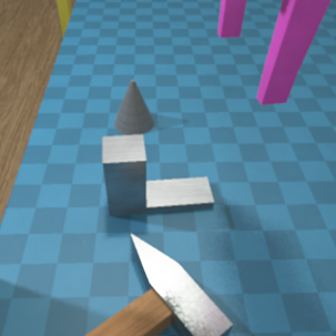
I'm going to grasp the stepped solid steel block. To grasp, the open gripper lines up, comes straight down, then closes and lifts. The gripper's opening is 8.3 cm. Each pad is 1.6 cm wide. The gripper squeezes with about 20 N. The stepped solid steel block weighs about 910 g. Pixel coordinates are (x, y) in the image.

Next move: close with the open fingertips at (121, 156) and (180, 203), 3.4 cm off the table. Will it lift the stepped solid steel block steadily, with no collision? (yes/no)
no
